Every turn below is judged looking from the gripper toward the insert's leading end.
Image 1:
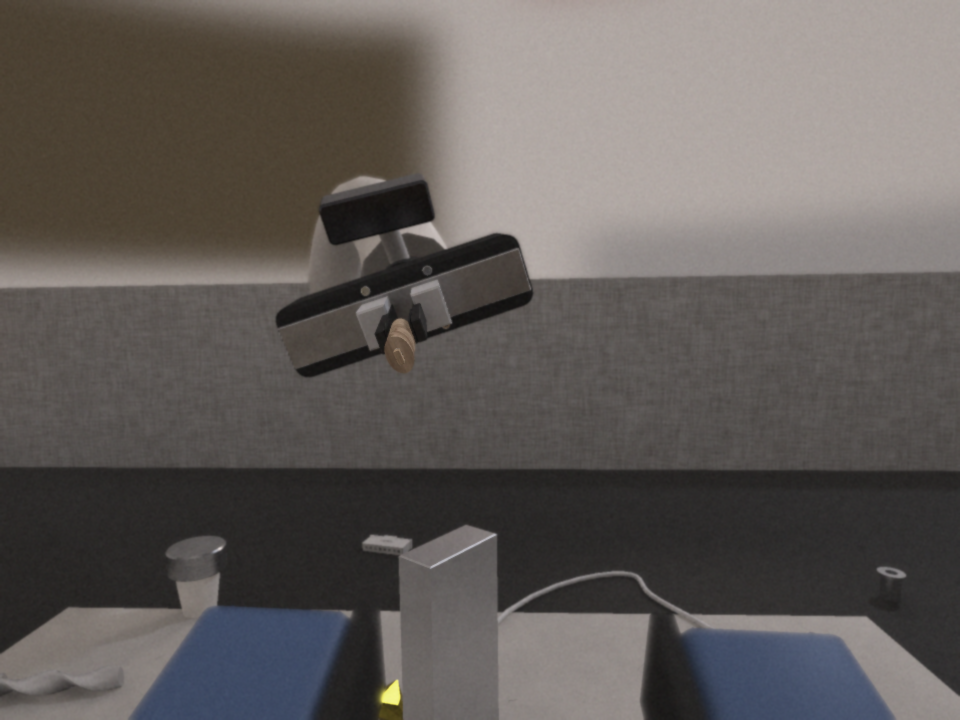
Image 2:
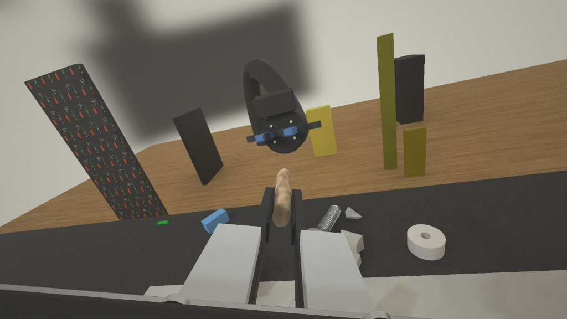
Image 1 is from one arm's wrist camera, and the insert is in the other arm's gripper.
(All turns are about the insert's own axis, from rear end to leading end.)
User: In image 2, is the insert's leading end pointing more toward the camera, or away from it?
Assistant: Away
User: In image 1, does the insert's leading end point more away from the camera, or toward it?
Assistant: Toward
